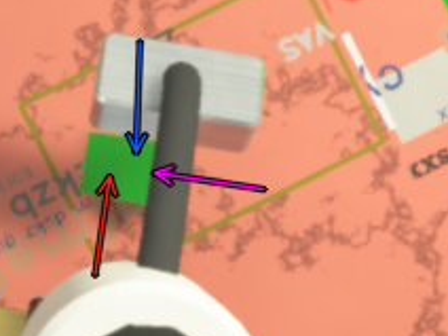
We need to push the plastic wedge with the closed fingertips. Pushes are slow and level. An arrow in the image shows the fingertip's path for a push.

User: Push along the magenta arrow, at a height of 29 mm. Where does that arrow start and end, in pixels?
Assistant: From (264, 189) to (155, 172)

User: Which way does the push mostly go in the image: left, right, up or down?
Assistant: left

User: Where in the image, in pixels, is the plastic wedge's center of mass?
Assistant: (135, 170)

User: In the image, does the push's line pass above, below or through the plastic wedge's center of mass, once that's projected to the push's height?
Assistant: Through it

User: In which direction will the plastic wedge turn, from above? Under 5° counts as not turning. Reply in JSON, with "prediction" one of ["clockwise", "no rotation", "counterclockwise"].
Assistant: {"prediction": "no rotation"}
